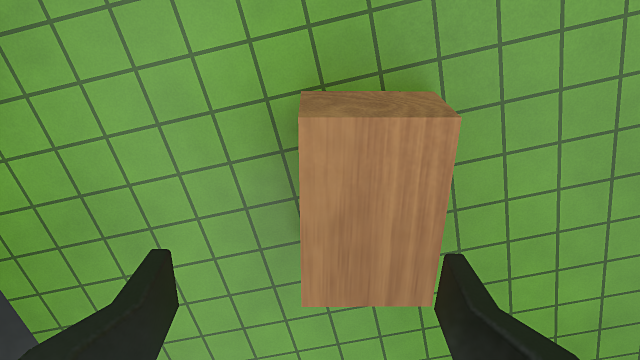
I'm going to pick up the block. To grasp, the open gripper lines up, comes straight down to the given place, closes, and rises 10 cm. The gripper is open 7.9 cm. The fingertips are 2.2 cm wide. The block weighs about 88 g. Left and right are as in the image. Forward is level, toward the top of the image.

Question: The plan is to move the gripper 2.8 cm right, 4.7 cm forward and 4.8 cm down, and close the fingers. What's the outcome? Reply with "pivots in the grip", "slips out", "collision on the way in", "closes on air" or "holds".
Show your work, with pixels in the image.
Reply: Open fingertips: (274, 85) and (496, 91)
Their height above the table: 1.8 cm
Way in: clear.
The fingers overlap it by 1.7 cm from their tips.
Width at the pads: 5.2 cm
Once gripped, the pads press on it head-on.
Weight: about 88 g
Center of mass: (367, 200), 3.9 cm horizontally from the middle of where it's gripped
The pads can hold that.
Answer: holds

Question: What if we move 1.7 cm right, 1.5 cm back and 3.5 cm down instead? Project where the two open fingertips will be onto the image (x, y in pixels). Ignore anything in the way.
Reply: (250, 251) and (452, 254)
